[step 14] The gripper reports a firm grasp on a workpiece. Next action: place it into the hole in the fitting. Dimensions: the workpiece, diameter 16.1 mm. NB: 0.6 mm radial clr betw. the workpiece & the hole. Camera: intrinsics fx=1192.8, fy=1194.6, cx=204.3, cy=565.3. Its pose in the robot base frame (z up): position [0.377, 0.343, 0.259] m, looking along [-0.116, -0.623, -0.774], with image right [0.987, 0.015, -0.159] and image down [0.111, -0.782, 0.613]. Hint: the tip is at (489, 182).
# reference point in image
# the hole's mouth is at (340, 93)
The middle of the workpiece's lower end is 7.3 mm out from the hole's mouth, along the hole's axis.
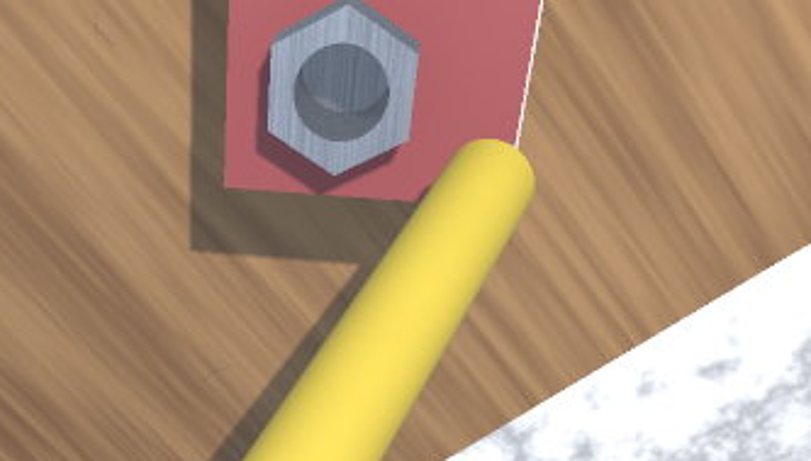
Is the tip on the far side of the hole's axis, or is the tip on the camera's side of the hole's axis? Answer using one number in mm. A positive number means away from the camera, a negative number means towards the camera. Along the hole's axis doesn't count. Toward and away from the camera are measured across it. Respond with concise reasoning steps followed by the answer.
Tip at (489, 182), hole at (340, 93)
Gap along the axis ≈ 7.3 mm
Pushed straight in, it lands at (488, 167)
Its miss has a component of 71.9 px away from the camera
Scale that way ≈ 5.61 px/mm
Offset = 71.9 / 5.61 = 12.8 mm
So: 12.8
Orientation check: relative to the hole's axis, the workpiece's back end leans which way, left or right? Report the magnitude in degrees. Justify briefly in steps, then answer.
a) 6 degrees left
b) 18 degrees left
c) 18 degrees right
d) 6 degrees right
Tip at (489, 182)
50 mm back along its center line: (391, 337)
If it were straight, that would be at (498, 307)
The difference has a component of 103.3 px left
At about 6.82 px/mm, that's 103.3 / 6.82 = 15.1 mm
Its back end leans asin(15.1 / 50) = 18° that way, so its tip points right
So: b
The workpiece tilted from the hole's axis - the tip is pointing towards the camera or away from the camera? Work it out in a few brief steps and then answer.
Tip at (489, 182)
50 mm back along its center line: (391, 337)
If it were straight, that would be at (498, 307)
The difference has a component of 42.1 px away from the camera
At about 6.15 px/mm, that's 42.1 / 6.15 = 6.8 mm
Its back end leans asin(6.8 / 50) = 8° that way, so its tip points towards the camera
So: towards
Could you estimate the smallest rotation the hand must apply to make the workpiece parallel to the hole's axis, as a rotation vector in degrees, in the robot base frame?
[-9, 17, 0]
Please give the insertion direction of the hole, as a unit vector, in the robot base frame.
[0.00, 0.00, -1.00]
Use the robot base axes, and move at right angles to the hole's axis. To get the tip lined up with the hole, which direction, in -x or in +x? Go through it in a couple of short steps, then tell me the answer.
Move right ≈ -27.3 mm, along [1.00, 0.05, 0.00]
Move away from the camera ≈ -12.8 mm, along [0.05, -1.00, 0.00]
x: -27.3 × 1.0 + -12.8 × 0.05 = -27.9 mm
So: -x
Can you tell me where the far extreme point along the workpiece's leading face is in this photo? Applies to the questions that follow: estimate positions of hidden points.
(486, 223)
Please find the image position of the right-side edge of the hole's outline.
(389, 94)
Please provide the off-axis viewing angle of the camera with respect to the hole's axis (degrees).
17 degrees
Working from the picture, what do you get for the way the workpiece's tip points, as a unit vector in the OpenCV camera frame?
[0.44, -0.67, 0.60]
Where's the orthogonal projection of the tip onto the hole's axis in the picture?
(337, 106)
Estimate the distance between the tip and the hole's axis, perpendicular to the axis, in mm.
30.1 mm
